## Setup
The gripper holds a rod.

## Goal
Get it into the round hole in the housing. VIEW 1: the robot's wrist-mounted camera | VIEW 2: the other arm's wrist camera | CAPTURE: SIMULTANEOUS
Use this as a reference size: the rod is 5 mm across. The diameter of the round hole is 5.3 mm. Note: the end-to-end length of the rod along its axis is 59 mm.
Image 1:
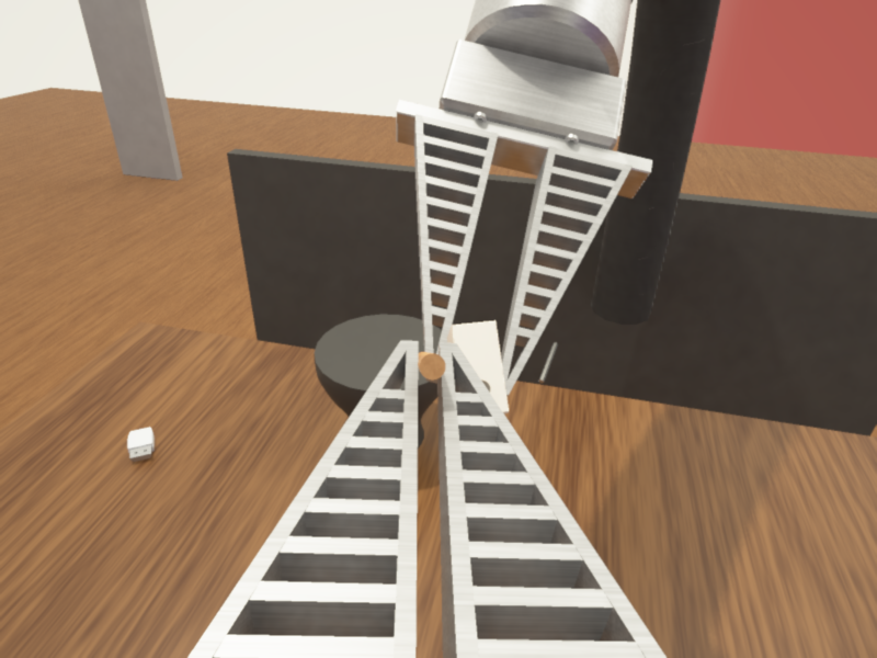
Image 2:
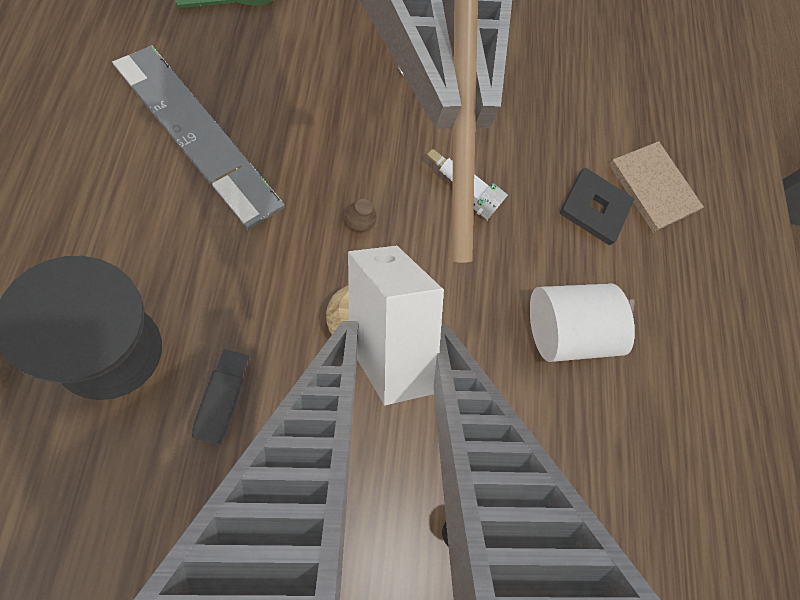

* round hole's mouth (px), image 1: (481, 389)
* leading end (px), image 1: (423, 360)
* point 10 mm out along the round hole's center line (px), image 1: (486, 383)
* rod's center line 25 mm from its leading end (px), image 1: (426, 362)
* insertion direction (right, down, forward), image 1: [-0.08, 0.24, 0.97]
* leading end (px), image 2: (461, 260)
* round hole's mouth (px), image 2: (384, 258)
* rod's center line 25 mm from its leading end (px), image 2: (463, 151)
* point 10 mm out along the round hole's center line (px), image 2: (385, 219)
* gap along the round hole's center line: 1.4 mm
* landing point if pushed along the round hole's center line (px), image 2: (461, 266)
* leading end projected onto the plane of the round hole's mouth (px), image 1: (423, 361)
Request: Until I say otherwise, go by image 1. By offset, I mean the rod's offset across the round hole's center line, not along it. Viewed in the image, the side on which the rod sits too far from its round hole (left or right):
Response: Left
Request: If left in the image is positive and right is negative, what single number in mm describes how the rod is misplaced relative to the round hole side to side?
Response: +17.0 mm
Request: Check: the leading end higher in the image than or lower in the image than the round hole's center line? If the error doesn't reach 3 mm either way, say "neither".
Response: higher
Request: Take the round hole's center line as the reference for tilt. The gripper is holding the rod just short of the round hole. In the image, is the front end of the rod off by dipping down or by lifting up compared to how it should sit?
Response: up
